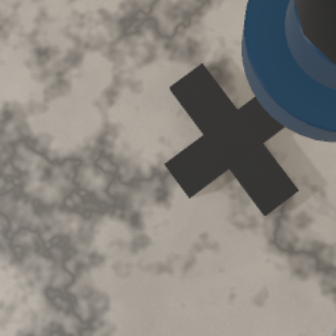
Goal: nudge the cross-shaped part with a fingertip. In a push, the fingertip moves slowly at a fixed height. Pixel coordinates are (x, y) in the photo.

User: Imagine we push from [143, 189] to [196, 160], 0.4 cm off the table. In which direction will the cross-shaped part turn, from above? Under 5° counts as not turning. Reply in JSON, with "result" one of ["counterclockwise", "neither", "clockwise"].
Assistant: {"result": "neither"}
